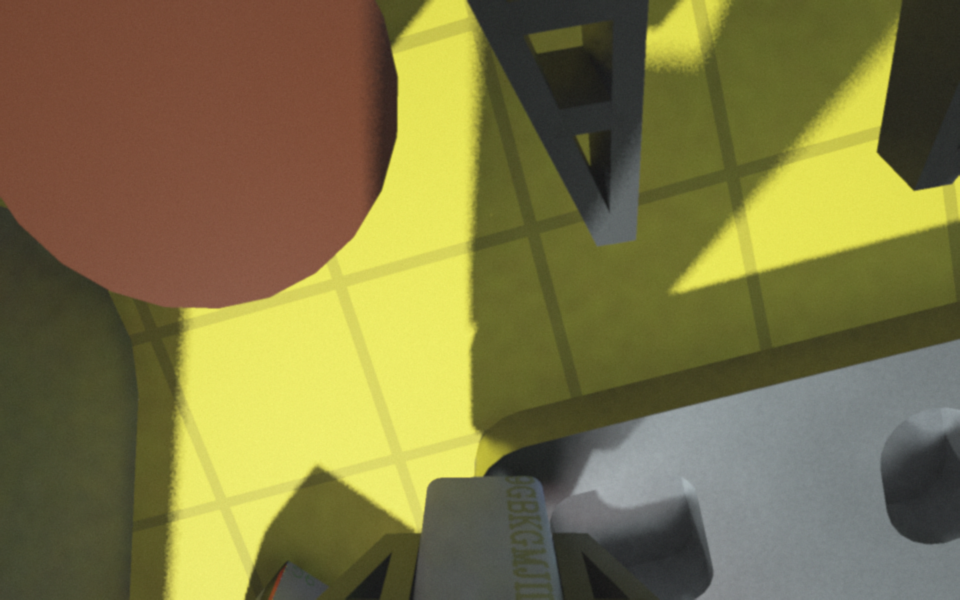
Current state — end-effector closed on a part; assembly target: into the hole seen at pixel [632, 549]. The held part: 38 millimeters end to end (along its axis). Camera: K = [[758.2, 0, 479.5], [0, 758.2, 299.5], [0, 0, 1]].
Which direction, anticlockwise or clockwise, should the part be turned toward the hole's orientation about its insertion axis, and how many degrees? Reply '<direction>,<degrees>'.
anticlockwise,15

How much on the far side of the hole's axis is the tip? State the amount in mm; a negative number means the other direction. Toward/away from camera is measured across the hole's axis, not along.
-9

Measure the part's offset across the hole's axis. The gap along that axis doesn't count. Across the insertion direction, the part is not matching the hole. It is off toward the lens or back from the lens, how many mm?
Toward the lens, 9 mm.

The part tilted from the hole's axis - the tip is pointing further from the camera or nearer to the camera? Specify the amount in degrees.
0°

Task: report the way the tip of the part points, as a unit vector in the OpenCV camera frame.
[-0.01, -0.25, 0.97]

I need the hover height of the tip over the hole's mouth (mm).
2

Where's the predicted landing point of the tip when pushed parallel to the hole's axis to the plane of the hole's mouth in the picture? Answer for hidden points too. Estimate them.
(484, 522)

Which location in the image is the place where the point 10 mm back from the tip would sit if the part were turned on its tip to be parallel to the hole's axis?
(485, 565)
